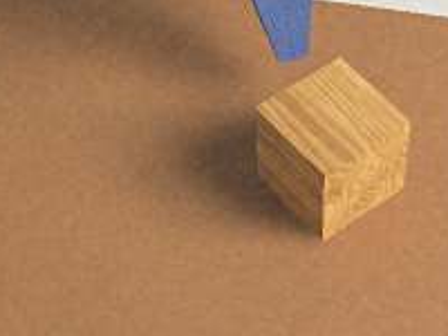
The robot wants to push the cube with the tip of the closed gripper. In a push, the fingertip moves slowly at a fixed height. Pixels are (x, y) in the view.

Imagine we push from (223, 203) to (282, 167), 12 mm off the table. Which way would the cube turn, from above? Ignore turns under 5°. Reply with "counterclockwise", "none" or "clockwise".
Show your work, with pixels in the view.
In the view, it goes mostly right.
The center of mass is at (331, 148). Projected to the push's height, it's at (330, 165).
The push's line passes above the center of mass.
Pushing right, above the center of mass, turns it clockwise.
Answer: clockwise
